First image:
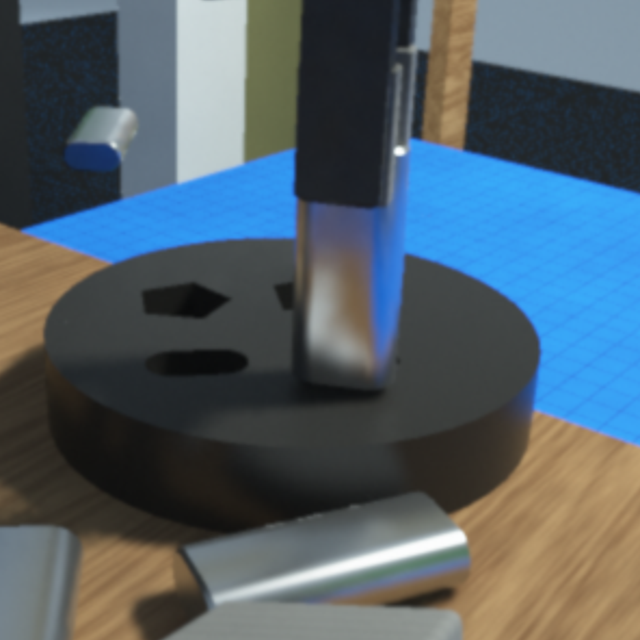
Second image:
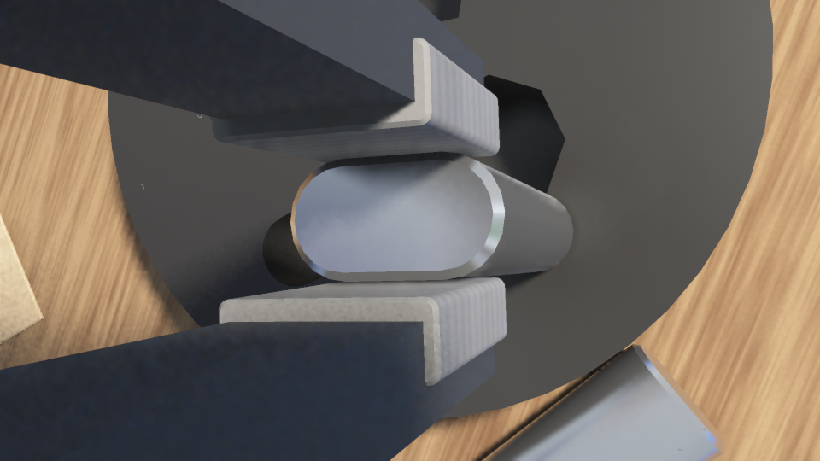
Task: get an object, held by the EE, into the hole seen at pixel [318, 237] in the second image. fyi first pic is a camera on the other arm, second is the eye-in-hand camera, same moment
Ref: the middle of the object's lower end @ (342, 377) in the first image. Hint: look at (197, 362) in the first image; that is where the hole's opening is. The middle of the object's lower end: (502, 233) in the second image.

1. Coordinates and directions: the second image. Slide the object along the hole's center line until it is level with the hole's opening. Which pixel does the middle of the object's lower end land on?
(504, 233)

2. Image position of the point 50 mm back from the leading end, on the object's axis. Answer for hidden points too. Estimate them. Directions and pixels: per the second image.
(428, 222)

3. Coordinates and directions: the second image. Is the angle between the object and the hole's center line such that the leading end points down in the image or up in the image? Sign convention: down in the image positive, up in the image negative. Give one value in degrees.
2

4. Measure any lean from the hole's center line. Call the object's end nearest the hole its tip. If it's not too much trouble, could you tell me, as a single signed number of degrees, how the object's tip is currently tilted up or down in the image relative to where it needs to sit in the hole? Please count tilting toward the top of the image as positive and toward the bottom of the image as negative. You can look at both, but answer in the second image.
-2°

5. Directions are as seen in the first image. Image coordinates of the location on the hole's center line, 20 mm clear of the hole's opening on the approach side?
(197, 297)

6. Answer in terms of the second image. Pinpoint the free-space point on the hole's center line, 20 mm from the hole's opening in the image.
(277, 238)

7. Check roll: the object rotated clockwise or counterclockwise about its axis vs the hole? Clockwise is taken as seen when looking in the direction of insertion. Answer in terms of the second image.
Clockwise

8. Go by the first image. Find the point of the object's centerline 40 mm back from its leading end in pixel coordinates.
(349, 239)

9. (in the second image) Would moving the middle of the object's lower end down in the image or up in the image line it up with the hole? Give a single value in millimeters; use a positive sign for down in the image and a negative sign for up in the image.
0.1

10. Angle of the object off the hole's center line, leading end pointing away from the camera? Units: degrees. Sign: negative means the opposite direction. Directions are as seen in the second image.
-1

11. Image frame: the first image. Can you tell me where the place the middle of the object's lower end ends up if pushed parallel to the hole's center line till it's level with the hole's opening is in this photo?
(342, 384)

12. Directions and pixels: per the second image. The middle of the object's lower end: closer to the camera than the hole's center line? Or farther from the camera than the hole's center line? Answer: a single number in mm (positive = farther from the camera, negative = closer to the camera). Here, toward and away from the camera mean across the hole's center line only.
-42.2

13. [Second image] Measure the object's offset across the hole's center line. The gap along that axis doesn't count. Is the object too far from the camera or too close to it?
Too close to the camera, by 42.2 mm.

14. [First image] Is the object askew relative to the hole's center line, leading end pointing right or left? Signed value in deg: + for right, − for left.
1
